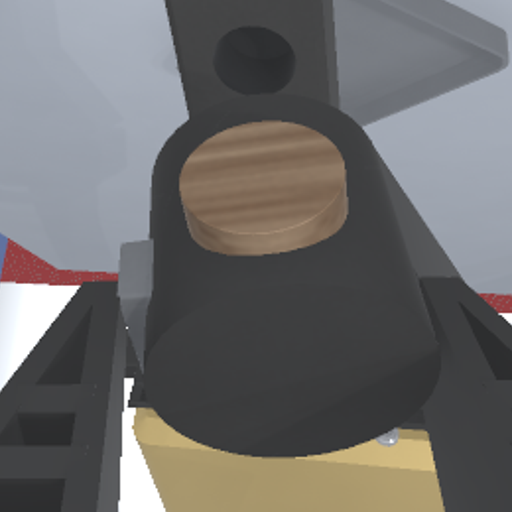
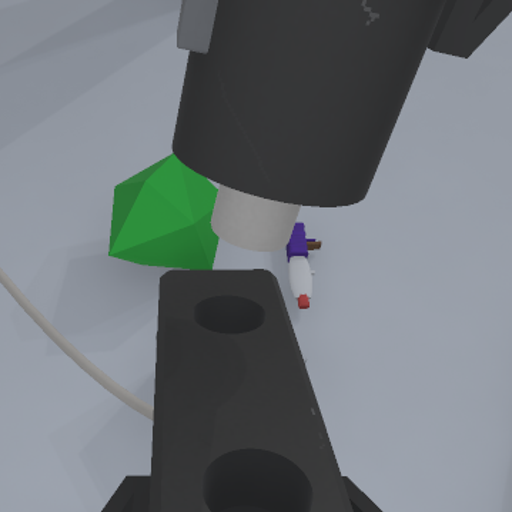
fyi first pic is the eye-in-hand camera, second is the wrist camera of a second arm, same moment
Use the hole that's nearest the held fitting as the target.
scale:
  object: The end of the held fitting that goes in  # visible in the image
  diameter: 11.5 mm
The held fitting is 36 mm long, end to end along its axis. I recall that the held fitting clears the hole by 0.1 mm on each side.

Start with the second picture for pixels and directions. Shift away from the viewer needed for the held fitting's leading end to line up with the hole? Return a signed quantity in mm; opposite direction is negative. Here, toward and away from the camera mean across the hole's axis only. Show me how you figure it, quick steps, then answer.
The second picture: tip at (248, 233), hole at (229, 313)
The first picture: tip at (257, 131), hole at (253, 62)
Let g be the gap along the axis, d the offset away from the second picture's camera, and s the offset to the right in the second picture
s ≈ 2.1 mm
In the second picture it looks 11.5 mm out along the axis: 0.86 g + 0.52 d - 0.01 s = 11.5
In the first picture it looks 8.4 mm out along the axis: 0.56 g - 0.82 d - 0.14 s = 8.4
Solving: g = 14.0 mm, d = -1.0 mm
Final answer: 1.0
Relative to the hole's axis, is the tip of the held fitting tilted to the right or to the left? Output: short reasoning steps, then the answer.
Tip at (248, 233)
20 mm back along its center line: (292, 83)
If it were straight, that would be at (260, 80)
The difference has a component of 32.4 px to the right
At about 8.31 px/mm, that's 32.4 / 8.31 = 3.9 mm
Its back end leans asin(3.9 / 20) = 11° that way, so its tip points to the left
Final answer: left
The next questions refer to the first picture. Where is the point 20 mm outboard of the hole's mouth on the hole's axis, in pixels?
(234, 153)
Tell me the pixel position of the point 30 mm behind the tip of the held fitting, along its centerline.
(283, 329)
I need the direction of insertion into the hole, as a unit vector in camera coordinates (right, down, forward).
[0.20, -0.60, 0.77]
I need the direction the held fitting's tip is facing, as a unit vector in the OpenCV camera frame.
[0.00, -0.61, 0.79]
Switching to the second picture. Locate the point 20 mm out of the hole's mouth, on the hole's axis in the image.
(236, 190)
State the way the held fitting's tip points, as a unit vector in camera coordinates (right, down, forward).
[-0.17, 0.80, 0.58]
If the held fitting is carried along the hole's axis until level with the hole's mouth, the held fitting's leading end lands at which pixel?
(242, 317)
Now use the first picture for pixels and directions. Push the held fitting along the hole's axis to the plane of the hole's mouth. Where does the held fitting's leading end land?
(269, 69)
